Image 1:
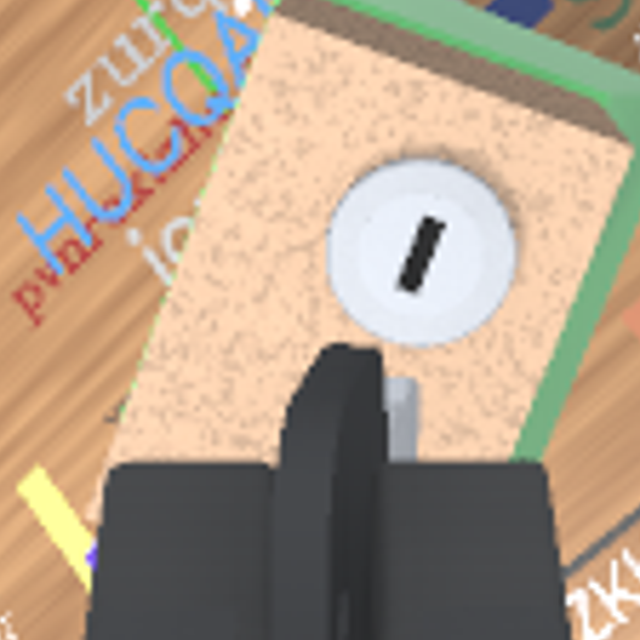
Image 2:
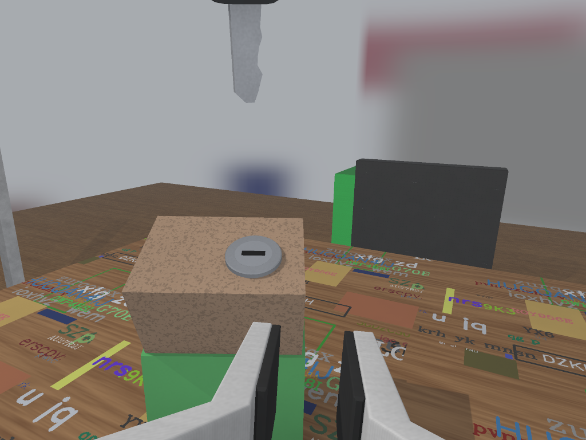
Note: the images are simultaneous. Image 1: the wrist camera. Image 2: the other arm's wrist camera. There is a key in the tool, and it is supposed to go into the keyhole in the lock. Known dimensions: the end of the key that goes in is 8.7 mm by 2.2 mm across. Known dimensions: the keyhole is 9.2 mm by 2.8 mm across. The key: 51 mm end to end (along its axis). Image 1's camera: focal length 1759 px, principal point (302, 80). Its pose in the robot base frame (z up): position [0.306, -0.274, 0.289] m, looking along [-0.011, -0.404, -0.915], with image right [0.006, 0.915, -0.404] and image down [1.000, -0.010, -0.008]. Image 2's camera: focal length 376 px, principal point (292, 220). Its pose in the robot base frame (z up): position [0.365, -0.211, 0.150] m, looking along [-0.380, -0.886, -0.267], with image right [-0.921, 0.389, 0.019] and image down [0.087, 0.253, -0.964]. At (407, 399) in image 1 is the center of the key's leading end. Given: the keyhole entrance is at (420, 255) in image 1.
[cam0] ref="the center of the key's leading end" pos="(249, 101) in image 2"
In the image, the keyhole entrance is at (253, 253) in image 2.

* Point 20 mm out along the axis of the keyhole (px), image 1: (423, 300)
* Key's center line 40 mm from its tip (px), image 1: (330, 583)
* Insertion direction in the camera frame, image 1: [0.05, -0.14, 0.99]
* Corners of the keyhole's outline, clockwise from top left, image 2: (242, 250), (265, 250), (265, 255), (241, 255)
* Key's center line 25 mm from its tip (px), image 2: (245, 6)
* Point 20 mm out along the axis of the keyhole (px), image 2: (250, 212)
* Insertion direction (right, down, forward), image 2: [-0.02, 0.79, 0.61]
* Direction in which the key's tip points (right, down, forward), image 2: [-0.01, 0.86, 0.51]
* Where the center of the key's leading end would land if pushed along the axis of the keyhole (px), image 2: (257, 248)
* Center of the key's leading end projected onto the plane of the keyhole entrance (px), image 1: (403, 237)
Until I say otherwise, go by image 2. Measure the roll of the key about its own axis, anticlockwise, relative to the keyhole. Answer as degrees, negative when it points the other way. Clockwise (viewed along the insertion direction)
21
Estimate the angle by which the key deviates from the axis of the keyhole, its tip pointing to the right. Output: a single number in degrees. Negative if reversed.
0
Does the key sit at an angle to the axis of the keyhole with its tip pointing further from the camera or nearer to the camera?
Nearer
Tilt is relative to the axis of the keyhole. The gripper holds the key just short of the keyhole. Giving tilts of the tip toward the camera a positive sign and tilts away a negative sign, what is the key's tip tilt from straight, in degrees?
+7°
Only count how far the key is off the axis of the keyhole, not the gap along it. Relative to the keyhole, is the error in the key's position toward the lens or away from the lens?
Away from the lens
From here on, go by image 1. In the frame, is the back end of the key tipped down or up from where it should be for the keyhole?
up
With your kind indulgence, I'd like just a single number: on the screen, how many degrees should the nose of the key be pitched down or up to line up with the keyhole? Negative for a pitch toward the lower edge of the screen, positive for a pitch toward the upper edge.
+2°
